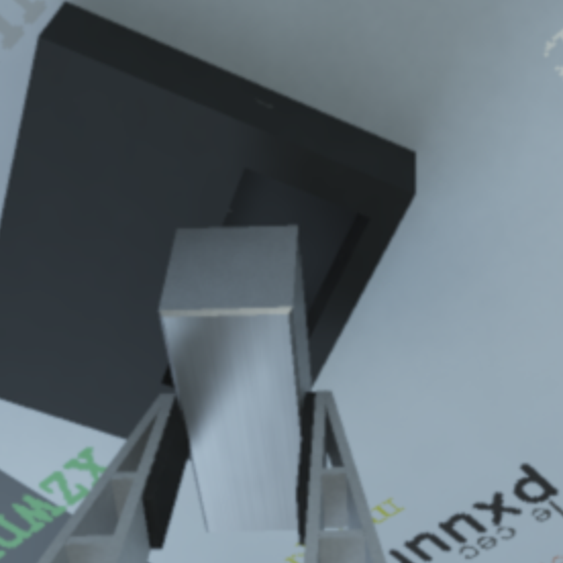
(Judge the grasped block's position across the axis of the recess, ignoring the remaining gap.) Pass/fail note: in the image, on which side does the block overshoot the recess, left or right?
Right

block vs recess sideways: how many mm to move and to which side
0.7 mm, left

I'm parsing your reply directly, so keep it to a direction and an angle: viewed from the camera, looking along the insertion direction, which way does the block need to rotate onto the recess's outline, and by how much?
clockwise 25°

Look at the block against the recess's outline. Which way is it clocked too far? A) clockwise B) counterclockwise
B

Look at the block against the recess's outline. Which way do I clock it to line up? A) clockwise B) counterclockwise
A

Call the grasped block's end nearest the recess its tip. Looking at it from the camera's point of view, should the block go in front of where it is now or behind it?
behind

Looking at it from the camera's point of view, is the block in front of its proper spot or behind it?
front

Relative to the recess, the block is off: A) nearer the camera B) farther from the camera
A

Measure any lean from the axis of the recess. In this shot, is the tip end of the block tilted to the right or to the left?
It's tilted to the left.

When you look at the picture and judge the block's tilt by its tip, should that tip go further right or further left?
The tip should go further right.

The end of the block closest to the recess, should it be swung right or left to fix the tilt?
It should be swung right.
